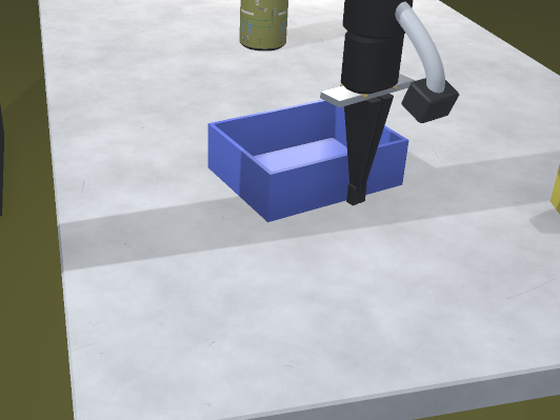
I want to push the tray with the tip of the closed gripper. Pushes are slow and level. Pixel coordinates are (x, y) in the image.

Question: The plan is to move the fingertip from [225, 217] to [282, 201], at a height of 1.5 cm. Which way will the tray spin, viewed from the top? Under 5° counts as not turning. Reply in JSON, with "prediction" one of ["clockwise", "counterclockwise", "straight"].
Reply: {"prediction": "counterclockwise"}

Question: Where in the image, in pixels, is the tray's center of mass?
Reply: [304, 160]
